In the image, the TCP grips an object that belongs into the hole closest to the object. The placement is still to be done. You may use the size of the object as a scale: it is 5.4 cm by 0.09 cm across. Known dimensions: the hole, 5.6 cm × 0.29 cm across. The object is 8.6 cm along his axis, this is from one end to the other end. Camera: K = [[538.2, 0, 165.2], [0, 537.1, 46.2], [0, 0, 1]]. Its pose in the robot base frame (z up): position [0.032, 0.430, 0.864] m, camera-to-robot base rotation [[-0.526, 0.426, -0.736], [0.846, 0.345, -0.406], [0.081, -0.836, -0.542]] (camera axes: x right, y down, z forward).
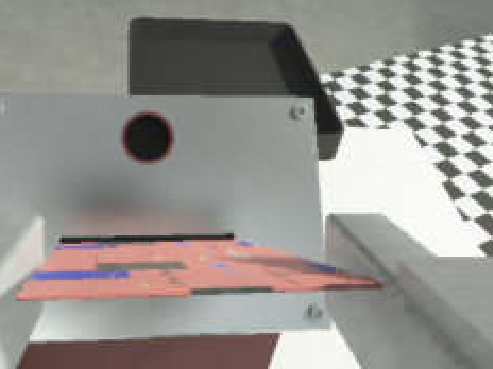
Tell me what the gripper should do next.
It's lined up and straight, so guide it straight in.
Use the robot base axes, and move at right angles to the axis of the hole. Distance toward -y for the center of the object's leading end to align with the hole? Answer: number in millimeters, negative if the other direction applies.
0.0
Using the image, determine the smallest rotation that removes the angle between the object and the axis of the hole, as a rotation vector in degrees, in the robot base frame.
[0, 0, 0]
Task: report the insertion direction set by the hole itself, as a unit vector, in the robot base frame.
[-0.53, -0.39, -0.75]
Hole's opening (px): [148, 240]
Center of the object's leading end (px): [151, 243]
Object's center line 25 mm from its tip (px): [161, 251]
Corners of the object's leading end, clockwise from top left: [64, 243], [236, 240], [236, 243], [63, 246]
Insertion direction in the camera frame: [-0.12, 0.27, 0.96]
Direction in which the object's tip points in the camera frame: [-0.12, 0.27, 0.96]
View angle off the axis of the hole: 6°
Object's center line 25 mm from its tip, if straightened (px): [160, 251]
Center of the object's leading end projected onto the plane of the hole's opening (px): [148, 240]
